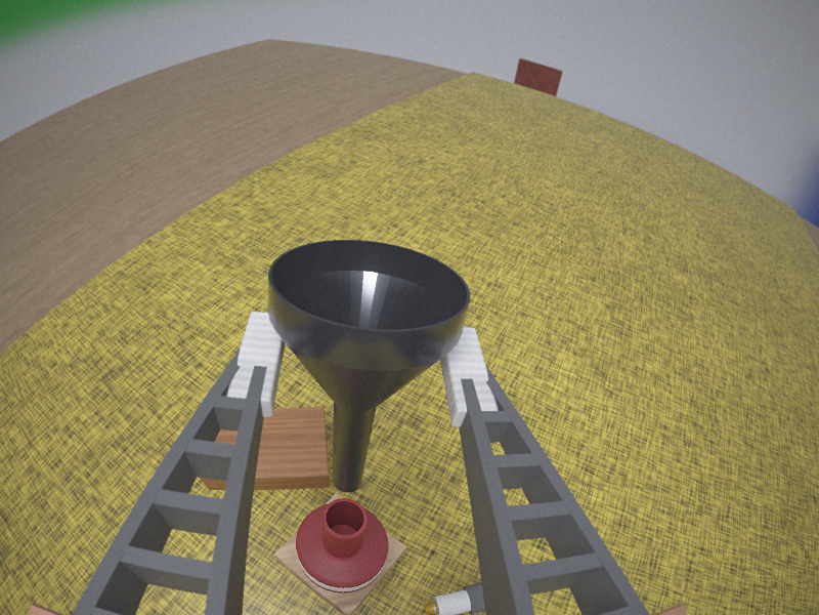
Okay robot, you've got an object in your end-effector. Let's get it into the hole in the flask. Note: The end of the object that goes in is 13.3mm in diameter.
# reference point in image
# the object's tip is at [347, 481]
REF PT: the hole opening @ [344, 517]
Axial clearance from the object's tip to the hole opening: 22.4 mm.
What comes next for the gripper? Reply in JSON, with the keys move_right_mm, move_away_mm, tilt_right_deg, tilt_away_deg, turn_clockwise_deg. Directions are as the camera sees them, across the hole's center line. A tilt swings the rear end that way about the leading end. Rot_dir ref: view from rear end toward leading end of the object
{"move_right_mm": 0.7, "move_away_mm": -6.0, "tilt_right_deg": 0, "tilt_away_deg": -12, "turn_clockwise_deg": 0}
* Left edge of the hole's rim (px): [326, 515]
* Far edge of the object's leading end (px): [348, 470]
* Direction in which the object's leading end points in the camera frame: [-0.16, 0.87, 0.47]
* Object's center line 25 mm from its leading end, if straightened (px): [350, 447]
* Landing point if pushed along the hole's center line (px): [344, 504]
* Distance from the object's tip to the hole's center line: 6.1 mm
